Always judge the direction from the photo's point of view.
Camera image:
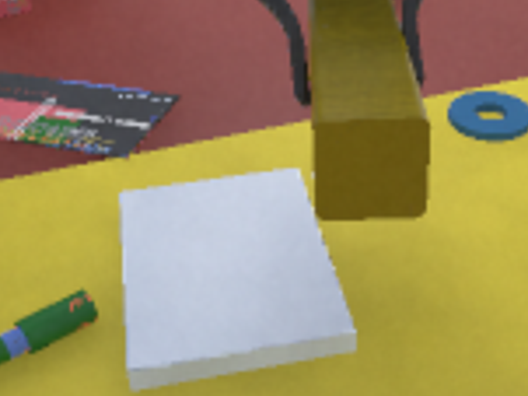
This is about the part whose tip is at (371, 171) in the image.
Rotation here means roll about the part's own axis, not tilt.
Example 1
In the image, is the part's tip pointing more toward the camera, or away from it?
toward
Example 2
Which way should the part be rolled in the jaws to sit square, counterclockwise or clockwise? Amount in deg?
7 degrees counterclockwise
